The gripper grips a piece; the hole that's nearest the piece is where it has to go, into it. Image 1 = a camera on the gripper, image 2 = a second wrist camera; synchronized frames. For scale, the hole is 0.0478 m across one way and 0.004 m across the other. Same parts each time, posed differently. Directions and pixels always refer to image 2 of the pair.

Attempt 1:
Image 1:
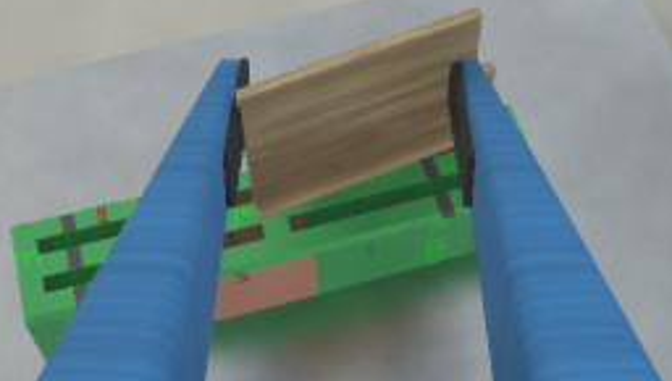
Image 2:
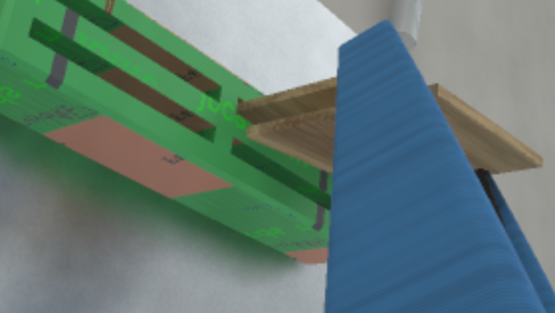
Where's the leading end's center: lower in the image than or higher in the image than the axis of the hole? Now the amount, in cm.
0.4 cm higher
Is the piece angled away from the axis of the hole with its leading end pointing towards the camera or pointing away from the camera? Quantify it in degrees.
2° away
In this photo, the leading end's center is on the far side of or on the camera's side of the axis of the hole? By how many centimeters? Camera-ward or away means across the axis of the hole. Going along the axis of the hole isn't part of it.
0.6 cm to the camera's side
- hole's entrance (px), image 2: [299, 184]
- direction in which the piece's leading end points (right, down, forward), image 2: [-0.72, 0.16, 0.67]

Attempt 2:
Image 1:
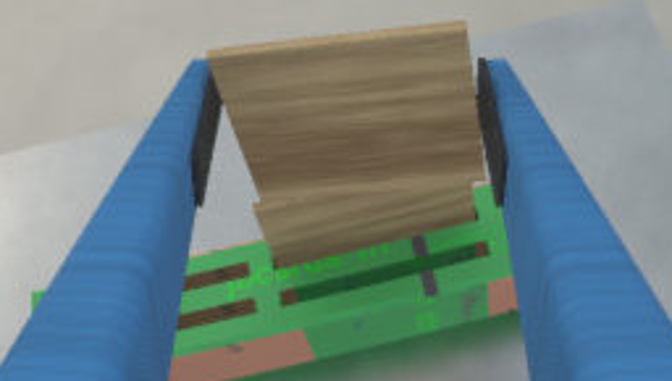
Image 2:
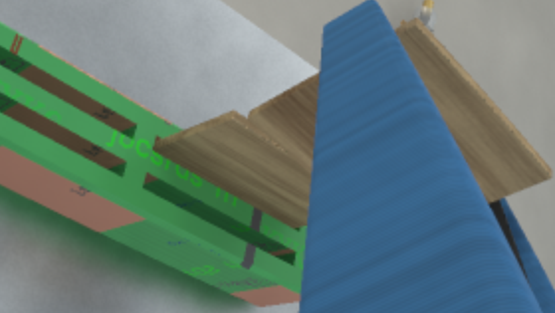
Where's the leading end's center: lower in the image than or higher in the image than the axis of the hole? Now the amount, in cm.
0.3 cm higher
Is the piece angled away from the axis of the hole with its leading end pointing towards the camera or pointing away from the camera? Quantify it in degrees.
4° towards
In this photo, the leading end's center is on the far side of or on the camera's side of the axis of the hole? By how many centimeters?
0.5 cm to the far side
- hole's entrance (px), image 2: [224, 222]
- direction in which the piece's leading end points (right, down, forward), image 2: [-0.66, 0.36, 0.66]
